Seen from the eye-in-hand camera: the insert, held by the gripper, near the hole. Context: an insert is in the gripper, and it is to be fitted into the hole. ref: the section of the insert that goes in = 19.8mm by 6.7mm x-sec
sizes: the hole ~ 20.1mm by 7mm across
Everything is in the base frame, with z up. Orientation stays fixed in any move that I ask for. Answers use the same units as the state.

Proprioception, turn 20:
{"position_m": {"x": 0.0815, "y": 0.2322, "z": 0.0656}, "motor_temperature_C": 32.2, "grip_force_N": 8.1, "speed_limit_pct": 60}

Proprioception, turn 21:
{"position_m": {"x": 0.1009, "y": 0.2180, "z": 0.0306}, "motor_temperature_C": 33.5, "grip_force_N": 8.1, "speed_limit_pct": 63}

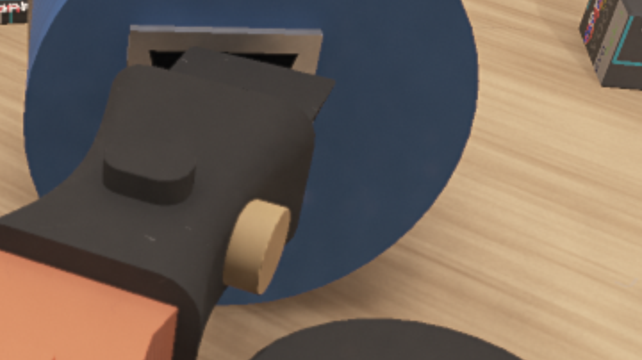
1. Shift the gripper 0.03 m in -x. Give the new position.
{"x": 0.0709, "y": 0.2180, "z": 0.0306}
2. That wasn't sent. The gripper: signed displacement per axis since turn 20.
{"x": 0.0194, "y": -0.0142, "z": -0.0350}
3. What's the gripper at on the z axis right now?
0.0306
